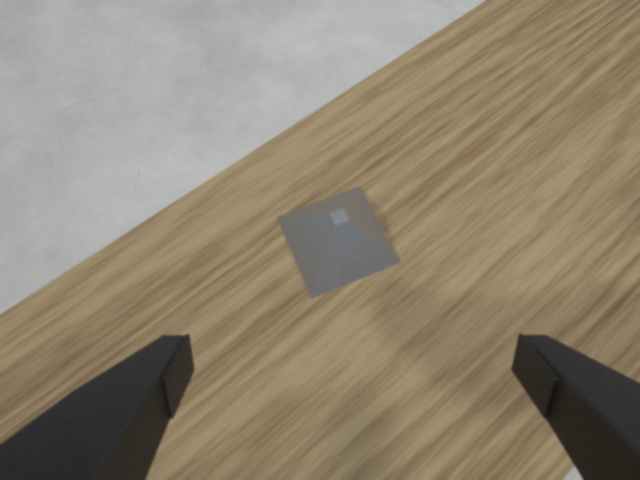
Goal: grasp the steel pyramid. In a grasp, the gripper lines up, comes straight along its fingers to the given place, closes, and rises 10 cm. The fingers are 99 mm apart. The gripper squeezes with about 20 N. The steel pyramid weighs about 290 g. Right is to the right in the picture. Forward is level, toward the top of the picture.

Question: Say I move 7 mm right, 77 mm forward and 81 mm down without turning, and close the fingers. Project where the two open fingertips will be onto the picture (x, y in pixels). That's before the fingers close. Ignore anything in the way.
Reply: (263, 234) and (436, 233)

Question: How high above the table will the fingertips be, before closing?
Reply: 12 mm

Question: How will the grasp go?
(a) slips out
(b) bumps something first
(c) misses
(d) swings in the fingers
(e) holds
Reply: a
